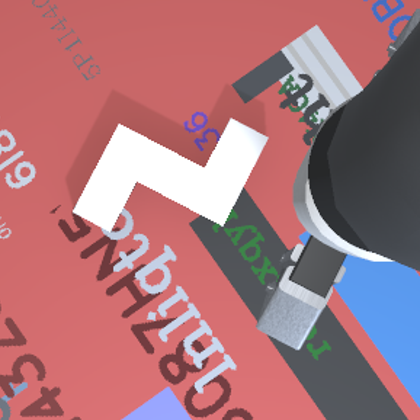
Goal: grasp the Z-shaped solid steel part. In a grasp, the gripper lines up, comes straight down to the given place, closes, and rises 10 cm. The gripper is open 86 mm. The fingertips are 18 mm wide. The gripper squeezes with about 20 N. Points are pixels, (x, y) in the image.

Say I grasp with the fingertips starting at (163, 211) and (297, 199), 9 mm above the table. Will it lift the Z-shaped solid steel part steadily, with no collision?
No.
